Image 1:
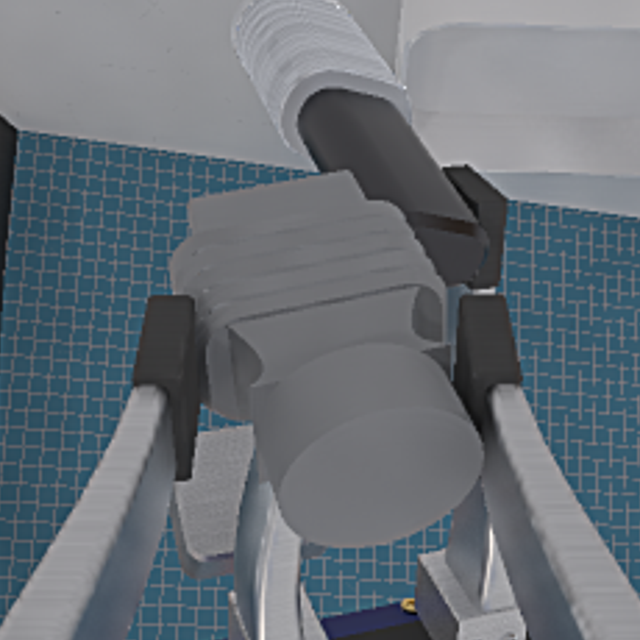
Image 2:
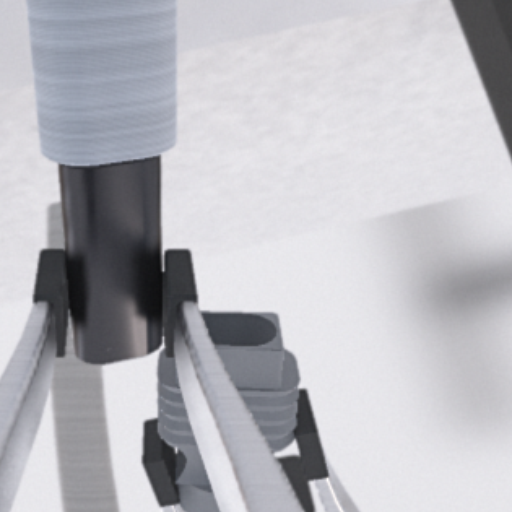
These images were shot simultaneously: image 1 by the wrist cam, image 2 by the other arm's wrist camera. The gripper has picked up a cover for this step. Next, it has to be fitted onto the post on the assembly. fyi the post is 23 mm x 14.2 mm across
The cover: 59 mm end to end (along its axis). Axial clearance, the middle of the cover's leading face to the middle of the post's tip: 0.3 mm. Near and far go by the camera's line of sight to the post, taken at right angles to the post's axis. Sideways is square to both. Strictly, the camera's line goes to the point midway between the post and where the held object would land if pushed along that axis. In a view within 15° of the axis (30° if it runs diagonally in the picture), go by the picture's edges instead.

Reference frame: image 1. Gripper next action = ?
Twist the cover 24 degrees clockwise, as seen from its rear end. Move the cover 21 mm right and 21 mm away from the camera. Then push it straight on.
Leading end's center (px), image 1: [273, 231]
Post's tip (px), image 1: [433, 256]
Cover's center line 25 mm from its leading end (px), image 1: [313, 320]
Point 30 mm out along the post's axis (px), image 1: [498, 359]
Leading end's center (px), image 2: [228, 328]
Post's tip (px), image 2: [118, 349]
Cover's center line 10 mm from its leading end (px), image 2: [227, 360]
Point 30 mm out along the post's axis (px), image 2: [122, 440]
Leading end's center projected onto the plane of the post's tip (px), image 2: [228, 327]
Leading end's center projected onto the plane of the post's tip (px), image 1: [273, 230]
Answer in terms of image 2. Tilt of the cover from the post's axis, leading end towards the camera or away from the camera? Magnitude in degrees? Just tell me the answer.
1 degree away
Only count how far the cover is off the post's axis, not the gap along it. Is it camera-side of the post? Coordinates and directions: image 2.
No.
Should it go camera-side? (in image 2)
Yes.
